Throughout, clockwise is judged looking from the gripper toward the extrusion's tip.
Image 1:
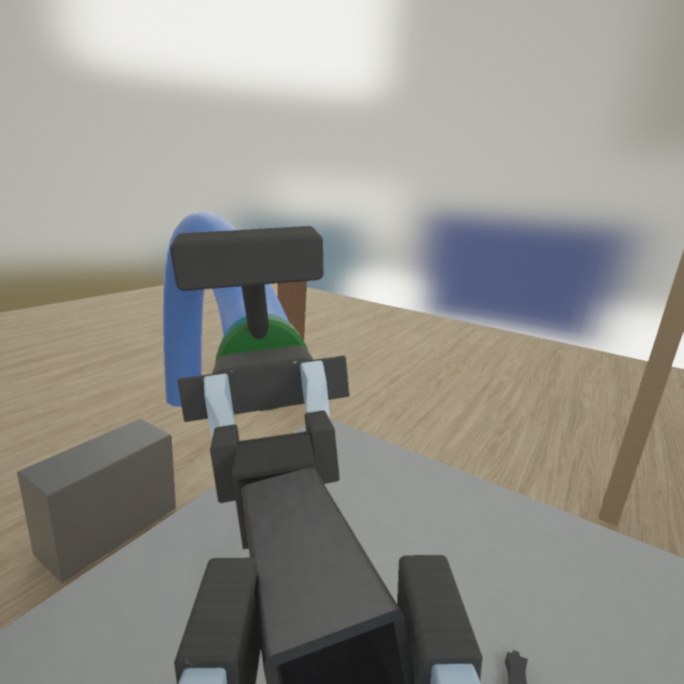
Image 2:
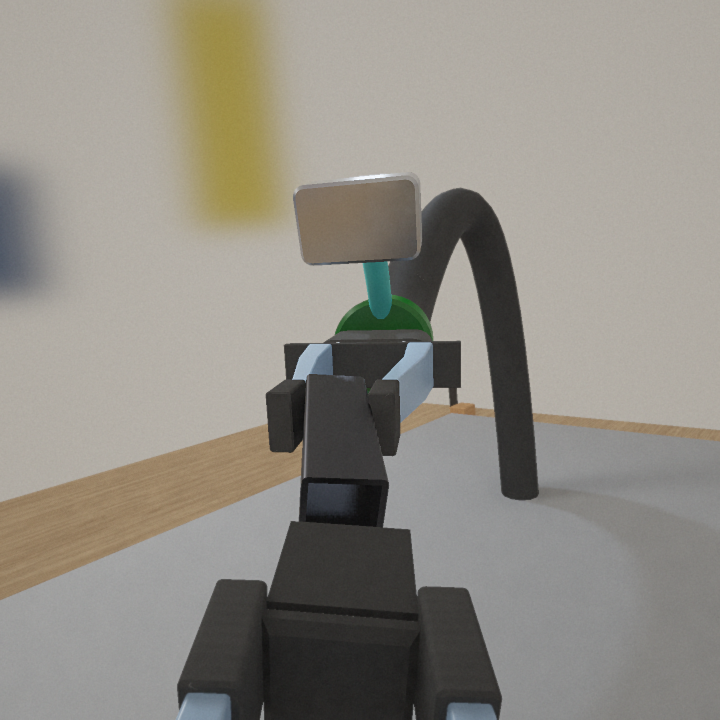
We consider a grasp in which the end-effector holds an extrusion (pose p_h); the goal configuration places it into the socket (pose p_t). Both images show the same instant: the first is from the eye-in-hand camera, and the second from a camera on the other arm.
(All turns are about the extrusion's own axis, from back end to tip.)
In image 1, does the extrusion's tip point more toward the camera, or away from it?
away
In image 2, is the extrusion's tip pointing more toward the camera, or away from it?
toward
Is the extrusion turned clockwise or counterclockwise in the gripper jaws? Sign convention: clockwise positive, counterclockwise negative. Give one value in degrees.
-9.8
